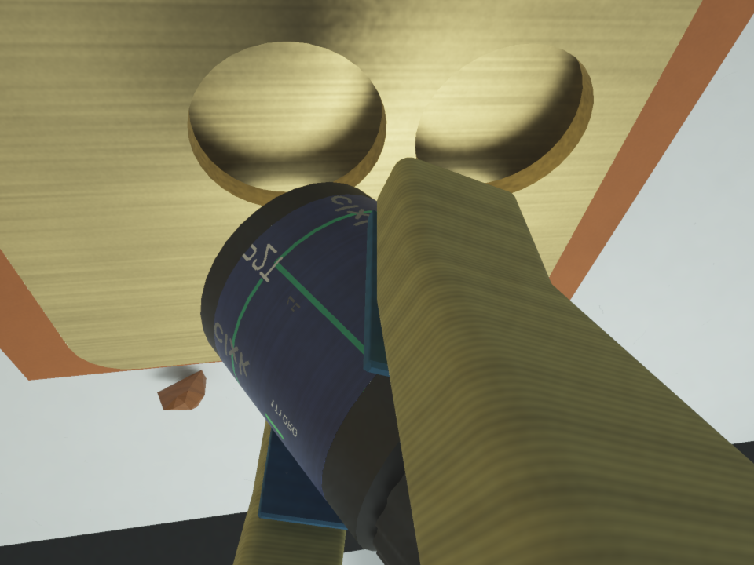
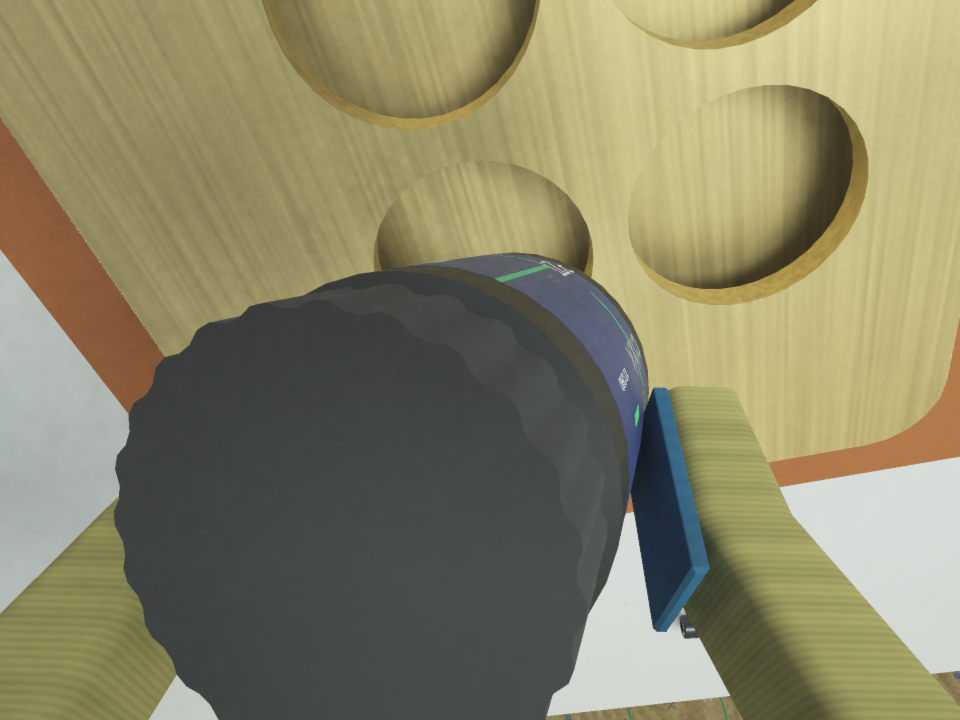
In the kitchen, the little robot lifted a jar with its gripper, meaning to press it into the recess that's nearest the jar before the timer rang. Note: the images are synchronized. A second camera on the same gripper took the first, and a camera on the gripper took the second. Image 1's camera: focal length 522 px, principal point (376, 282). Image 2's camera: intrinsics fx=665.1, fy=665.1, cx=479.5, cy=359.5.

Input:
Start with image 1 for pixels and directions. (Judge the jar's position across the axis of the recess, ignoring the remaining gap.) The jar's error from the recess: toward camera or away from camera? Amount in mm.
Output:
Away from camera, 4.8 mm.
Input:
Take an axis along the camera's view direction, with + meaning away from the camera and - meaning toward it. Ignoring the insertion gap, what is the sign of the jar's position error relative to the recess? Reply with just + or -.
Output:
+
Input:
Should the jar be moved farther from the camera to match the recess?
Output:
No
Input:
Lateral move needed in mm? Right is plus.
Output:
1.6 mm
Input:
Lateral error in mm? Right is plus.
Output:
-1.6 mm
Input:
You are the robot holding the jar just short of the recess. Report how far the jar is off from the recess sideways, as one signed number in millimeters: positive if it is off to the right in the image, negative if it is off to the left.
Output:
-1.6 mm
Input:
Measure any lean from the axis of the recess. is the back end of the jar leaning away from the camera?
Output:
no
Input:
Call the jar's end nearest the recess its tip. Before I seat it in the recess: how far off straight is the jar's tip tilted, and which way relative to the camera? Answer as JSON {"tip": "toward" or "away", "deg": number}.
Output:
{"tip": "away", "deg": 10}
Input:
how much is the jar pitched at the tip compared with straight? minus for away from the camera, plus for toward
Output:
-10°
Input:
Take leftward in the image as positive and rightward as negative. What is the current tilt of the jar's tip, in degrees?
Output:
29°
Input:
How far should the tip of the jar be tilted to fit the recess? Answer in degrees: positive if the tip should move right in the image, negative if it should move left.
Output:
+29°
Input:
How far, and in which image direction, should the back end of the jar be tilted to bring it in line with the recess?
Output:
29° to the left
